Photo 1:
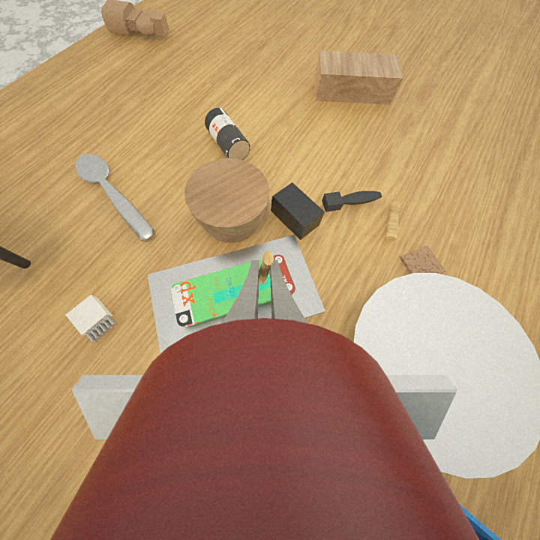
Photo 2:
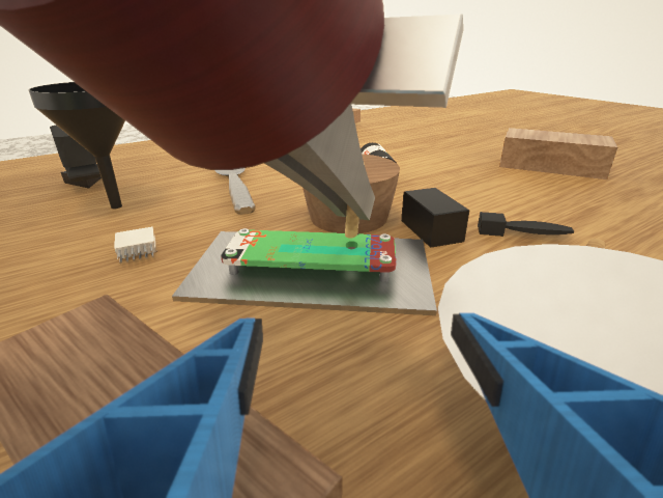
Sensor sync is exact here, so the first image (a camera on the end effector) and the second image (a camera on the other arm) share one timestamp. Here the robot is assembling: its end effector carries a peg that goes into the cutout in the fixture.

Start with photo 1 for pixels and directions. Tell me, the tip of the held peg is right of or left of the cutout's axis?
Right
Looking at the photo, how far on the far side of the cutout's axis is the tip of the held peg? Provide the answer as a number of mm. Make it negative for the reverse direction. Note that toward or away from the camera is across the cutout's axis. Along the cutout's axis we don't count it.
-5
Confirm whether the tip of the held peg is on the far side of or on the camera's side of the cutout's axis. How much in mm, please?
Camera's side, 5 mm
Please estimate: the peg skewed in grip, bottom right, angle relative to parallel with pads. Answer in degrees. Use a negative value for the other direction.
-6
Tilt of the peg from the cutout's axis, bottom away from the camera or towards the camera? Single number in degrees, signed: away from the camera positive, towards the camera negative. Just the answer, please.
1
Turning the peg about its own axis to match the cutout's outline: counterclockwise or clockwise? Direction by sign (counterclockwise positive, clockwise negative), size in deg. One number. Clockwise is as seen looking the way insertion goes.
18
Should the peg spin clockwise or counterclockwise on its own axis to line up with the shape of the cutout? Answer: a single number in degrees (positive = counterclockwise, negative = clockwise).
18
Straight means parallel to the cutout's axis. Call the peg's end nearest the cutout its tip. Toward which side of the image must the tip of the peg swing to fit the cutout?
Right
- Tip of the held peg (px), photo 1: (262, 278)
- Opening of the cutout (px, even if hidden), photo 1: (260, 276)
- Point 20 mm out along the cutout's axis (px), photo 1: (260, 266)
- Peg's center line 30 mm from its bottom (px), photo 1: (266, 263)
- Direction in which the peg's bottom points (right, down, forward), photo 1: [-0.11, 0.33, 0.94]
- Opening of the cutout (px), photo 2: (351, 245)
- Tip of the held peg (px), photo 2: (351, 234)
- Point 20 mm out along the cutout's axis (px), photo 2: (352, 211)
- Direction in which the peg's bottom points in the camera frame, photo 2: [-0.06, 0.85, 0.53]
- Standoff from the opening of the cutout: 9 mm
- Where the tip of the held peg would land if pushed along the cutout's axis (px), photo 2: (350, 249)
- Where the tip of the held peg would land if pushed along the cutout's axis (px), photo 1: (261, 282)
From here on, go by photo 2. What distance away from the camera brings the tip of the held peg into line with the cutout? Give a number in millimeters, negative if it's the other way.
5
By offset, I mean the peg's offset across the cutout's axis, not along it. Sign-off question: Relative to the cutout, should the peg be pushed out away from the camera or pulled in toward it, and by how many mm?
Out away from the camera, 5 mm
